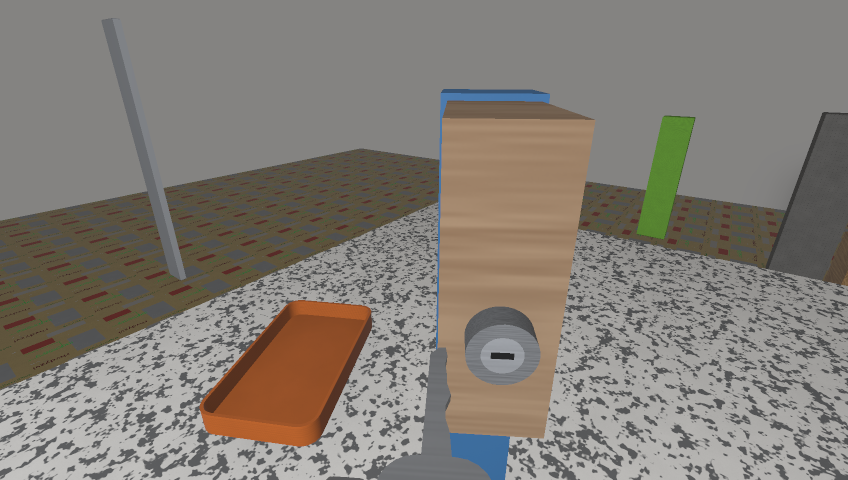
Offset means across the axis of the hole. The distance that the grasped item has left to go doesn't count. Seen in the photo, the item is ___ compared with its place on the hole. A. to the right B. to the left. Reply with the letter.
B

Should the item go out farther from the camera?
Yes
